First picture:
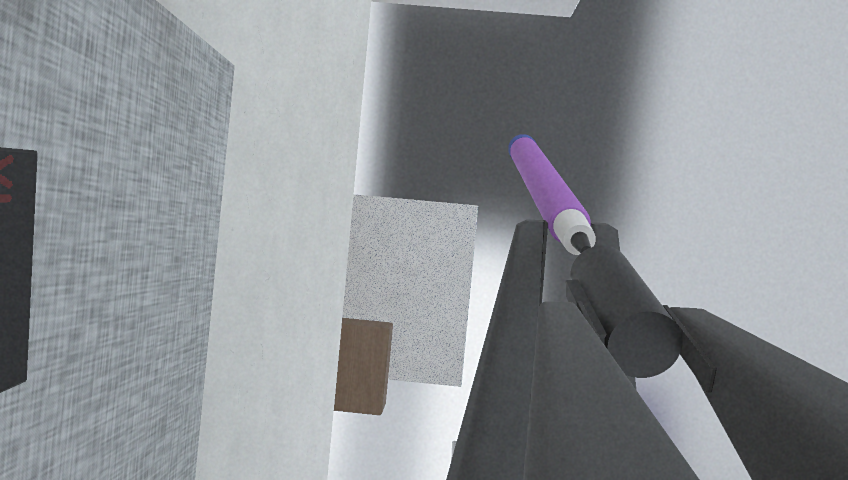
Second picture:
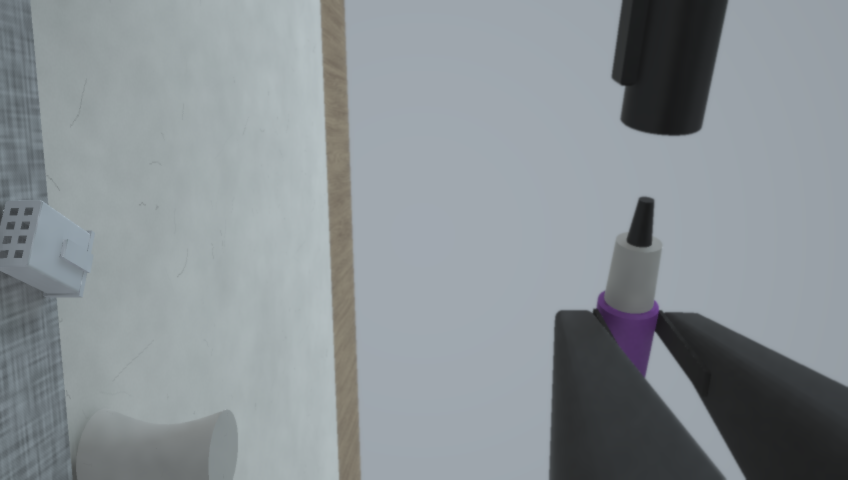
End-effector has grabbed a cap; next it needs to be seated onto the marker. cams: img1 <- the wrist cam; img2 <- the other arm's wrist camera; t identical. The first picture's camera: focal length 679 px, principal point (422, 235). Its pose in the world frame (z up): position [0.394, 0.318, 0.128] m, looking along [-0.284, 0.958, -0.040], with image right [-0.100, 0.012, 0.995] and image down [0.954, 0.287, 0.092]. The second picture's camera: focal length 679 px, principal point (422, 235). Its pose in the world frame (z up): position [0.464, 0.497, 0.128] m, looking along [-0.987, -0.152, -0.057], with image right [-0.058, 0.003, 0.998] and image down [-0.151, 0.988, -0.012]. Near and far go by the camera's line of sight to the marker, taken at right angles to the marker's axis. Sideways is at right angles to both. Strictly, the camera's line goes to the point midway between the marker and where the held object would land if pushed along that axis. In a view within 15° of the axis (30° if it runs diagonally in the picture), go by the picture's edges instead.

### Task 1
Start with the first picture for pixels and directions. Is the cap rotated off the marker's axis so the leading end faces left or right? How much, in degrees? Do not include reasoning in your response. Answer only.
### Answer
0.0°

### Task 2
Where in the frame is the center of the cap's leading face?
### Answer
(599, 272)

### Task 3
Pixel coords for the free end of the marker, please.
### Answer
(586, 251)

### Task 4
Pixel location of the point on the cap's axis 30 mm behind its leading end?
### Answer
(639, 335)

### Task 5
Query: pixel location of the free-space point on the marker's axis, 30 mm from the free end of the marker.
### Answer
(619, 304)

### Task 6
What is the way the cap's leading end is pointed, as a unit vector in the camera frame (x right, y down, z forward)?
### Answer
[0.02, -0.32, 0.95]

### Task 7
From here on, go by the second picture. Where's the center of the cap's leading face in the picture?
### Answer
(660, 124)

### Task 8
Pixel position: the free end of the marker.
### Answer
(646, 199)

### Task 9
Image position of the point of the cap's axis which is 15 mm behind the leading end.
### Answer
(677, 28)

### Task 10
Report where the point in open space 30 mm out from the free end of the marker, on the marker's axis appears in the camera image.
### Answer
(679, 17)

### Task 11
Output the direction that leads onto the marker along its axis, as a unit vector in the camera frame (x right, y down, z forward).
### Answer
[-0.02, 0.89, 0.45]

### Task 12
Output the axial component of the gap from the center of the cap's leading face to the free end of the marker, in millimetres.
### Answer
13.3 mm

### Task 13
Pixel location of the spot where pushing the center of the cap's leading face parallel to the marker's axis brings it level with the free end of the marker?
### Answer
(646, 199)

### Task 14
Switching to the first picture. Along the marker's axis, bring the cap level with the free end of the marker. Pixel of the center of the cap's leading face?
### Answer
(586, 251)

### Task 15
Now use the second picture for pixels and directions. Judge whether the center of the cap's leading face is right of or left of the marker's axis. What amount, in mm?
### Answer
0.0 mm

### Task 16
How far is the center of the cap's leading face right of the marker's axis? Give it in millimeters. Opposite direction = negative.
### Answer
0.0
